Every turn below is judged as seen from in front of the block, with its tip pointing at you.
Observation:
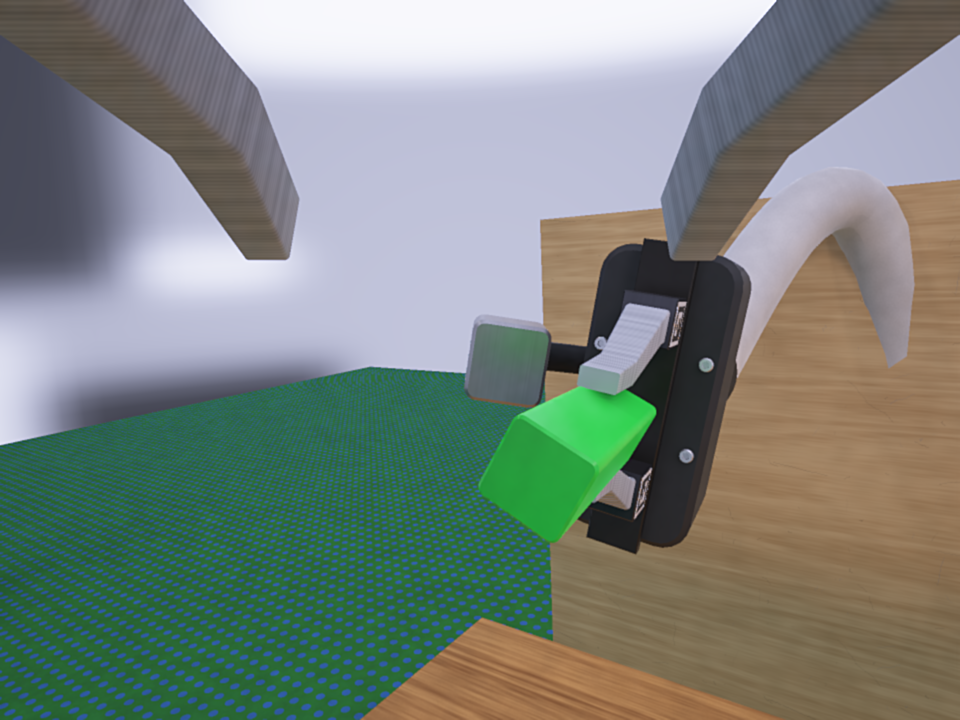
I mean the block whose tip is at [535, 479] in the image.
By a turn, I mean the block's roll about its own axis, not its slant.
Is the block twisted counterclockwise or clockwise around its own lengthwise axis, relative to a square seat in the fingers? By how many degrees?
19° clockwise
